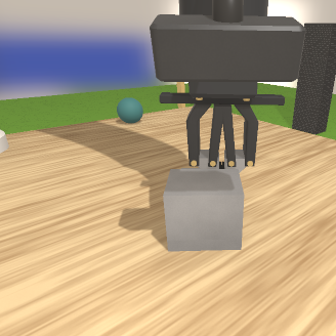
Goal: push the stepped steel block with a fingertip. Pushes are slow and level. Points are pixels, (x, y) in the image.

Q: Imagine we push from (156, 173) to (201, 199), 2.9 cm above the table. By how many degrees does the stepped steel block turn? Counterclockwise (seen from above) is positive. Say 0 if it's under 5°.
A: 17

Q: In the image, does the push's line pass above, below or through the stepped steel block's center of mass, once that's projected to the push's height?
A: Below it

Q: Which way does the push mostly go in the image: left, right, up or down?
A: right
